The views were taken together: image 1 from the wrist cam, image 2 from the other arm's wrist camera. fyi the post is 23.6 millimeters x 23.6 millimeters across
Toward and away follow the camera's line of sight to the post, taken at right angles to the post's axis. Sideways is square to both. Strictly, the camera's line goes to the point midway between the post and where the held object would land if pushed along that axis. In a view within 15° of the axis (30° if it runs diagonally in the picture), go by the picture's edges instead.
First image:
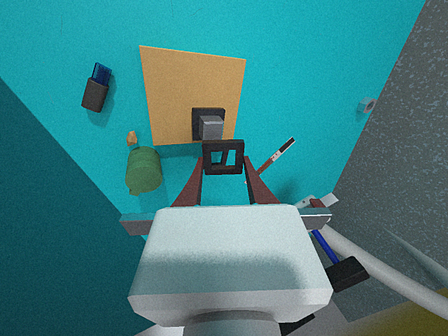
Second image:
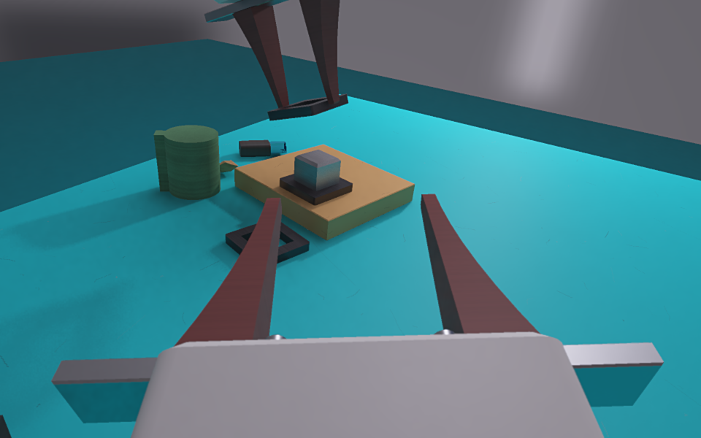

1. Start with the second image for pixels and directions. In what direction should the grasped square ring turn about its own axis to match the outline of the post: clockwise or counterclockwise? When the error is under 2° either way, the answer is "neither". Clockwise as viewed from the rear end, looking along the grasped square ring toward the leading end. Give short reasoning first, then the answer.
Across its leading end, its midline runs from [288, 114] to [332, 109]
Matched to the post, that would run from [291, 113] to [329, 110]
So it's rolled about 8° counterclockwise
So: Clockwise
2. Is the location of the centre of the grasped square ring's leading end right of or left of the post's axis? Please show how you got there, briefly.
Leading end at [309, 112], post at [318, 156]
Gap along the axis ≈ 34.0 mm
Pushed straight on, it lands at [306, 159]
Its miss has a component of 10.9 px left
Scale that way ≈ 1.41 px/mm
Offset = 10.9 / 1.41 = 7.7 mm
So: Left
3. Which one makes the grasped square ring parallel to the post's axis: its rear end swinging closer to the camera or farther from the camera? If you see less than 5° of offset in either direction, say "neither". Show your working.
If it were straight, the grasped square ring would be seen about 73° from end-on
It's seen about 84° from end-on
Its rear end leans 84 - 73 = 11° farther from the camera, so its leading end points closer to the camera
So: Closer
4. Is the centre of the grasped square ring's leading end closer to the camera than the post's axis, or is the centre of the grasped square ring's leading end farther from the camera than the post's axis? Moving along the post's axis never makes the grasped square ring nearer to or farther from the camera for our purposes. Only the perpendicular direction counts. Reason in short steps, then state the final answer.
The second image: leading end at [309, 112], post at [318, 156]
The first image: leading end at [223, 156], post at [213, 132]
Let g be the gap along the axis, d the offset away from the second image's camera, and s the offset to the right in the second image
s ≈ -7.7 mm
In the second image it looks 28.8 mm out along the axis: 0.93 g + 0.37 d = 28.8
In the first image it looks 24.8 mm out along the axis: 0.52 g - 0.85 d - 0.11 s = 24.8
Solving: g = 33.9 mm, d = -7.4 mm
So: Closer
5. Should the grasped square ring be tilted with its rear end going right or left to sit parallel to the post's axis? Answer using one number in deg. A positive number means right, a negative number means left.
16
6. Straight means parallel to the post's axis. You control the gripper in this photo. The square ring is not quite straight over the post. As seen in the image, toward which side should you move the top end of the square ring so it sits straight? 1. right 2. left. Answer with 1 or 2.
1
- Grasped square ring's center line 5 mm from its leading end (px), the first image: [223, 159]
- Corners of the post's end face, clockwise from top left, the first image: [205, 124], [222, 123], [220, 139], [204, 140]
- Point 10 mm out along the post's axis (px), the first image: [216, 136]
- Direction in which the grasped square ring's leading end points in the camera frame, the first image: [-0.03, -0.64, 0.77]
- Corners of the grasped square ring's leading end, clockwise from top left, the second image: [268, 121], [306, 108], [349, 103], [313, 115]
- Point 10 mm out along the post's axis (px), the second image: [318, 143]
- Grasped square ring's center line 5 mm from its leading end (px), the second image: [307, 104]
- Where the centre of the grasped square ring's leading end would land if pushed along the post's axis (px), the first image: [212, 140]
